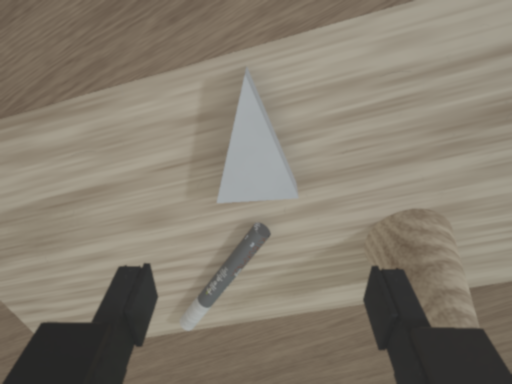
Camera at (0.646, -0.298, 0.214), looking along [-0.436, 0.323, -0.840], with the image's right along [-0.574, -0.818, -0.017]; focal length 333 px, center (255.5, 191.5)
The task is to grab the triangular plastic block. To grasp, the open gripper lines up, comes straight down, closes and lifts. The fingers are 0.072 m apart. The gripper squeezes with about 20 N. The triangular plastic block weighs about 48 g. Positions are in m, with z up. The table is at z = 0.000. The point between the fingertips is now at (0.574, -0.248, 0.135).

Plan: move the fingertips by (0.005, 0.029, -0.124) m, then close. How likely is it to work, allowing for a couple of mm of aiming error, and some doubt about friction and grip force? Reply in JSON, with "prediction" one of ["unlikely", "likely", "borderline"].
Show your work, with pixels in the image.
Open fingertips: (168, 152) and (275, 152)
Their height above the table: 0.012 m
Way in: a finger hits the triangular plastic block at (278, 152).
Answer: {"prediction": "unlikely"}
